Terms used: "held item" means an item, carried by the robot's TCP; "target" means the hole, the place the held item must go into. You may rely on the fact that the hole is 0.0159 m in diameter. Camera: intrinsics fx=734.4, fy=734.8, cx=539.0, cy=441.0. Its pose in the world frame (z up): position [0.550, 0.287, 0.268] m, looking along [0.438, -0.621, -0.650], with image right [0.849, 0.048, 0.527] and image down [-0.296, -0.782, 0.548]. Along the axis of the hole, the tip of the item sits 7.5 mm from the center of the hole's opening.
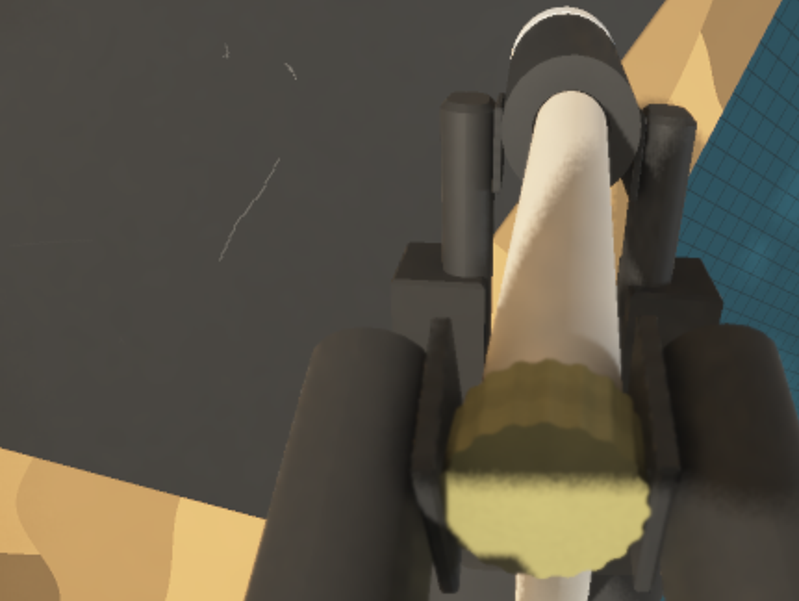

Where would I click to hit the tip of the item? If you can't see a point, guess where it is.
(571, 128)

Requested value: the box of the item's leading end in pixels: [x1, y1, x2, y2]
[539, 93, 602, 160]

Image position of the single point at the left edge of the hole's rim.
(532, 138)

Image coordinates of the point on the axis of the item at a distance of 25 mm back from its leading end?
(567, 171)

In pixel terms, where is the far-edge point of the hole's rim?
(575, 171)

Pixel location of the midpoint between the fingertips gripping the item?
(544, 388)

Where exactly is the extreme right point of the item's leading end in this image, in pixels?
(602, 123)

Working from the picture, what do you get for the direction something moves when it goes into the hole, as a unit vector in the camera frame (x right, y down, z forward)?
[0.00, -0.62, 0.78]

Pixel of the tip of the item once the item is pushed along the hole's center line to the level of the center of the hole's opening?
(569, 117)

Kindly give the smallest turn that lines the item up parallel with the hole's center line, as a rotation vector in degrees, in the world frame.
[0, 3, 0]

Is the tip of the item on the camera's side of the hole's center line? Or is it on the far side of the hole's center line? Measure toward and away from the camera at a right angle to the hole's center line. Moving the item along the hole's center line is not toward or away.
camera's side

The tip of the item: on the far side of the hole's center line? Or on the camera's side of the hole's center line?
camera's side

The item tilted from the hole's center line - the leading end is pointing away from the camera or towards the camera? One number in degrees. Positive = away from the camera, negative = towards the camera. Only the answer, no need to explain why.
0

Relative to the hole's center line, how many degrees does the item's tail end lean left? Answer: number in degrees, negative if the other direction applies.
3

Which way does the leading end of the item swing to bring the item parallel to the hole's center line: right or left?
left

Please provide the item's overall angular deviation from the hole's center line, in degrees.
3 degrees
